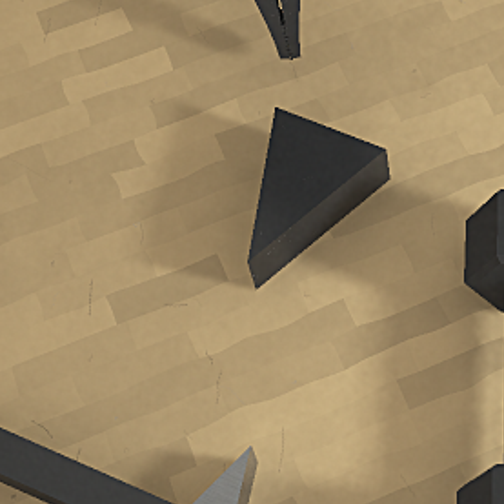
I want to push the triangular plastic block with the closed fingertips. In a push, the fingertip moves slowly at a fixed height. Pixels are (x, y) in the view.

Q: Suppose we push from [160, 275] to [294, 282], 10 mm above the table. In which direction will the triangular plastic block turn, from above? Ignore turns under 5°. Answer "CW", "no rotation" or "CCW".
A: CCW
